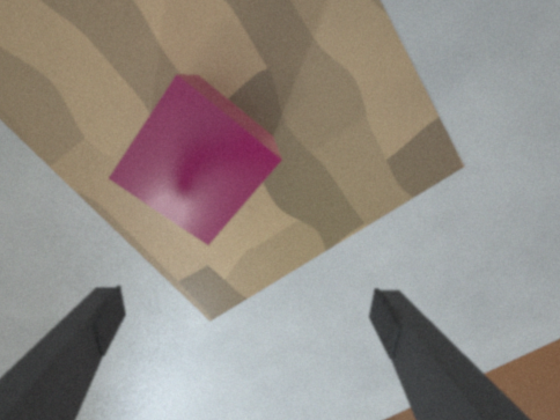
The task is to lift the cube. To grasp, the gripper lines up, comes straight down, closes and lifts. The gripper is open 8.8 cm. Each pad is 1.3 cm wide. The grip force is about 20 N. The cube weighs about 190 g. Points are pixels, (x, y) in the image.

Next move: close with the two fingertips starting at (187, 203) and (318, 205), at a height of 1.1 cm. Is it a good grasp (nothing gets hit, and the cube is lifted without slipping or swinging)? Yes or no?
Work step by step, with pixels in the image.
Way in: a finger hits the cube at (164, 216).
Answer: No
